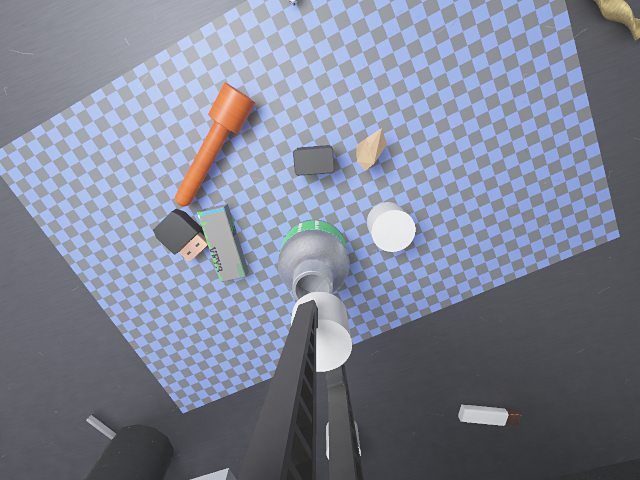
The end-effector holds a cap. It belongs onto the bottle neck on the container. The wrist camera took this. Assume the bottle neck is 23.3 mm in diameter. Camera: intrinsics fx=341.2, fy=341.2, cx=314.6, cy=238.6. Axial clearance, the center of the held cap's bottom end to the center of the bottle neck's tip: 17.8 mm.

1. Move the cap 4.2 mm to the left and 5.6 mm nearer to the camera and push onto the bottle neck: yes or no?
Yes. It's already straight, so go ahead.
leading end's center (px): (319, 315)
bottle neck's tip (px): (312, 290)
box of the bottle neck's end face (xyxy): [292, 271, 332, 307]
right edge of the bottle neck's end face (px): (332, 290)
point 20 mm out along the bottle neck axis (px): (311, 308)
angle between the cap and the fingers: 2°
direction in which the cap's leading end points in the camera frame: [-0.01, -0.34, 0.94]
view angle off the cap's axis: 33°
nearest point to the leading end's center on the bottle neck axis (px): (311, 305)
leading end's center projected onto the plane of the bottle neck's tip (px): (319, 299)
